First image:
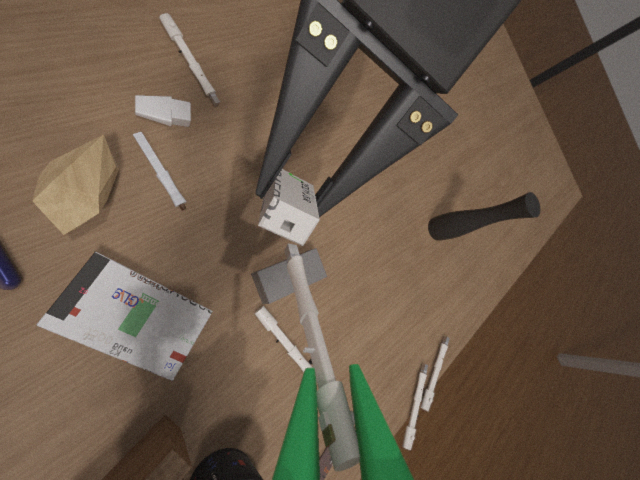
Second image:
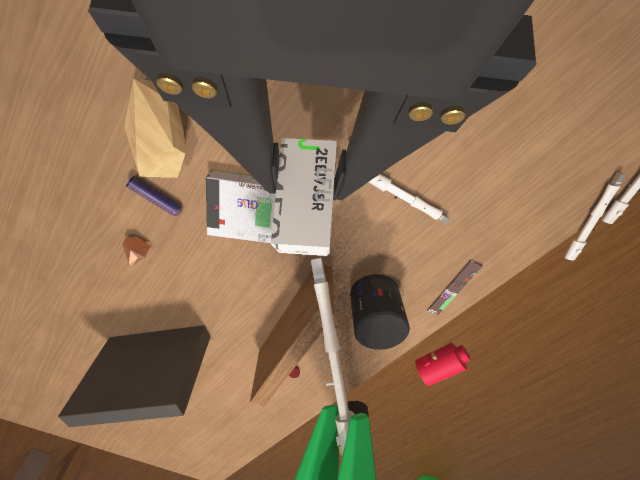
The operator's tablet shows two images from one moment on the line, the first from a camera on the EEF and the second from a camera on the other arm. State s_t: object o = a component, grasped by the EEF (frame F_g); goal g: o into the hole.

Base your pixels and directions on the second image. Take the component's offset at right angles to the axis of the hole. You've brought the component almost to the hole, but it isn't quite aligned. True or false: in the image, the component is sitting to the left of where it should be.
False

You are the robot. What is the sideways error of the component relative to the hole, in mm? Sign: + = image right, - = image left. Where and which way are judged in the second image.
+6.9 mm

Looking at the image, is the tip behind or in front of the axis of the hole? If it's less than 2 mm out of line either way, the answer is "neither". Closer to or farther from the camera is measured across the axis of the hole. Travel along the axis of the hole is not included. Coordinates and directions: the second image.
behind

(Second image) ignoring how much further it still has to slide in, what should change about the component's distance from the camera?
make it closer

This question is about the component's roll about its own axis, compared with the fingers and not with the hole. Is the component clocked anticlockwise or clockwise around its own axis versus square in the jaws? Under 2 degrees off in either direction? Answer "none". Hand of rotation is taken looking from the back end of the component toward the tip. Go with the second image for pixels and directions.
clockwise

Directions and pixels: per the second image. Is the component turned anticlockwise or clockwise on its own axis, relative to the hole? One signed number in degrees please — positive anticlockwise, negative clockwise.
+6

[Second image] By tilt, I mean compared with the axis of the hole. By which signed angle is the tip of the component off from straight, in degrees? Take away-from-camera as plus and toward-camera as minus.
-4°

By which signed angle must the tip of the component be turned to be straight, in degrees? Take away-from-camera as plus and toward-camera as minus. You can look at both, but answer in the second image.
+4°
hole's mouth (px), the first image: [287, 226]
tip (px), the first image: [290, 247]
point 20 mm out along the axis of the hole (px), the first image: [287, 248]
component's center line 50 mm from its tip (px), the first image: [314, 337]
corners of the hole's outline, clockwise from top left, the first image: [285, 219], [295, 224], [289, 233], [279, 228]
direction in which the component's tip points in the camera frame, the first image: [-0.25, -0.65, 0.72]
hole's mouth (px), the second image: [301, 252]
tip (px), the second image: [316, 259]
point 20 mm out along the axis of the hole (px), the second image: [297, 299]
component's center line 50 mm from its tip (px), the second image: [336, 370]
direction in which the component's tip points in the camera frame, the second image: [-0.18, -0.98, 0.11]
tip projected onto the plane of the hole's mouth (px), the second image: [316, 256]
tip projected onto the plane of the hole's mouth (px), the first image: [290, 246]

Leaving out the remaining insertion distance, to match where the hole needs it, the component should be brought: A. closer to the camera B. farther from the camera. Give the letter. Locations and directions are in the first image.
A

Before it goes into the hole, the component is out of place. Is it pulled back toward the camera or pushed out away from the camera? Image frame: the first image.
Pushed out

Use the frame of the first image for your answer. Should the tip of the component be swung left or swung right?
It should be swung right.

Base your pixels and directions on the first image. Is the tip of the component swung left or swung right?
It's swung left.
